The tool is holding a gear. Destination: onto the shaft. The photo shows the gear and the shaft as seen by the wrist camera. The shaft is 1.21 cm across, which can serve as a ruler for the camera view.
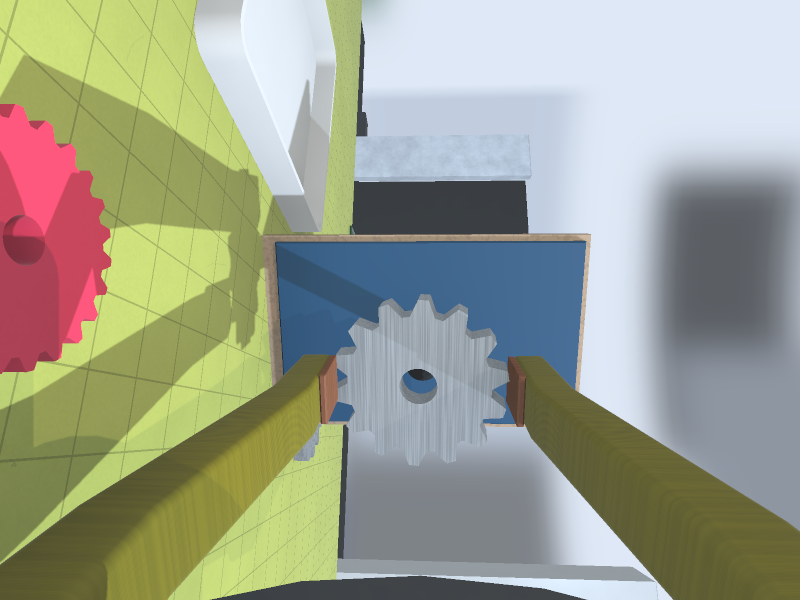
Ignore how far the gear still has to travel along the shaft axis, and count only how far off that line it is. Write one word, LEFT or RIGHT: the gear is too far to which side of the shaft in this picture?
LEFT
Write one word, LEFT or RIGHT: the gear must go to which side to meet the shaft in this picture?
RIGHT
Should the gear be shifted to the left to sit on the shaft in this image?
No
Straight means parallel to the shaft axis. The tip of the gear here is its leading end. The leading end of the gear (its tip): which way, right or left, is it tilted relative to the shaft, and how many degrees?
Right, 5°
